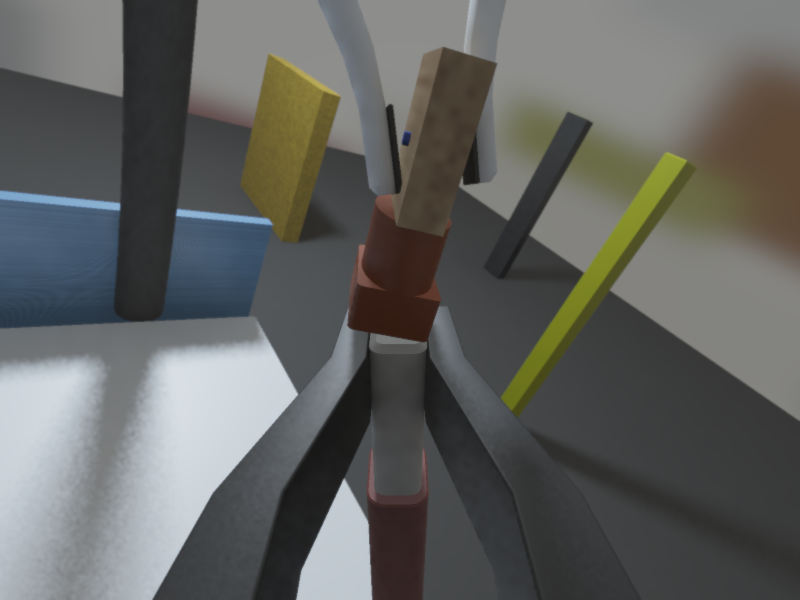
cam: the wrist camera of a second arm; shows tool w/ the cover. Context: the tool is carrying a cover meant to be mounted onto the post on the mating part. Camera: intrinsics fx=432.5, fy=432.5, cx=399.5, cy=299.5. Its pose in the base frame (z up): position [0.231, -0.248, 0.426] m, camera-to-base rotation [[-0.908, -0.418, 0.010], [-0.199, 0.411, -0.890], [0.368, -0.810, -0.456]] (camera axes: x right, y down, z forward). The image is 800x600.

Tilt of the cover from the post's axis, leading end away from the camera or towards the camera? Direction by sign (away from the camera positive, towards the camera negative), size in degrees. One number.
-1.8
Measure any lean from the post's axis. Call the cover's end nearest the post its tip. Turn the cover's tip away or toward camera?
away
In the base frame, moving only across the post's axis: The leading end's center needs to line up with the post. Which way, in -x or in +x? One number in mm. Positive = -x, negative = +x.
3
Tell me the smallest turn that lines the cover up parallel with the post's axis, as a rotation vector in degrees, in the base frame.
[-5, 13, 1]
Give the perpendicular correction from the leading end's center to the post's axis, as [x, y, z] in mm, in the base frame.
[-2.9, -0.6, 1.2]
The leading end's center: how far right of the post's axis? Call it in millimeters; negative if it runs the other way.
-3
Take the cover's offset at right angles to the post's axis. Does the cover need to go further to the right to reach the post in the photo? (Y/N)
Y
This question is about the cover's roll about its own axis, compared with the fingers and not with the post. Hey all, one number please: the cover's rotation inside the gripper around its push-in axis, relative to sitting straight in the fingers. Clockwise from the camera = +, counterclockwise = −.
11.6°
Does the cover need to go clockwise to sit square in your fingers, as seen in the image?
No
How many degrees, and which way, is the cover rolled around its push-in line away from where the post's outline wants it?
3.4° counterclockwise.
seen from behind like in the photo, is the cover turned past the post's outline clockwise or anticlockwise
anticlockwise
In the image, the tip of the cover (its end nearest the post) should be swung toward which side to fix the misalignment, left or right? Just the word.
right
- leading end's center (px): x=386, y=310
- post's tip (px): x=398, y=325
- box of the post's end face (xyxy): [375, 308, 420, 343]
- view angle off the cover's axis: 62.5°
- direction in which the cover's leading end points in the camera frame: [-0.25, 0.87, 0.43]
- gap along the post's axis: 5 mm
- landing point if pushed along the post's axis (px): x=386, y=325
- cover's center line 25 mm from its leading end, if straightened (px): x=384, y=217
